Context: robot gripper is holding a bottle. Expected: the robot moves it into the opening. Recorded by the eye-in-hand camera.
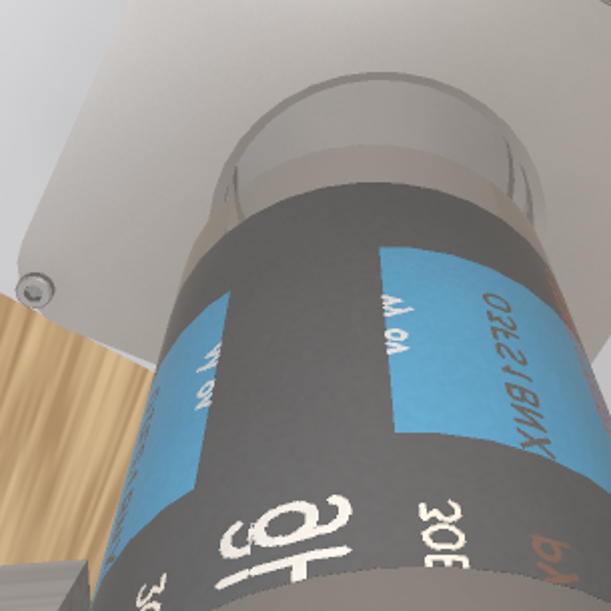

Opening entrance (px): [379, 235]
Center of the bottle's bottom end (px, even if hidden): [367, 305]
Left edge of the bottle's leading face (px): [196, 320]
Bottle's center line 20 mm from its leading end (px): [372, 395]
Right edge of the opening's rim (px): [535, 221]
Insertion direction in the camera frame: [-0.06, -0.32, 0.95]
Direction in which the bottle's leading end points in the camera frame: [-0.06, -0.41, 0.91]

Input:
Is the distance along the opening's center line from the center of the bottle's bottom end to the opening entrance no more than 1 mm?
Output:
No
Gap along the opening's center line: 29 mm
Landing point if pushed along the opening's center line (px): [362, 224]
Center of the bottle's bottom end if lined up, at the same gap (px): [388, 318]
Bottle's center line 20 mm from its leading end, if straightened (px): [372, 383]

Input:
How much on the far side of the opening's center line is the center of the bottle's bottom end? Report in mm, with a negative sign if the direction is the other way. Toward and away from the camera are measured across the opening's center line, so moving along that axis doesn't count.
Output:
-2

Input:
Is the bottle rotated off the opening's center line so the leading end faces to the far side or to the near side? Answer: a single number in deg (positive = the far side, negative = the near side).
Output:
-5
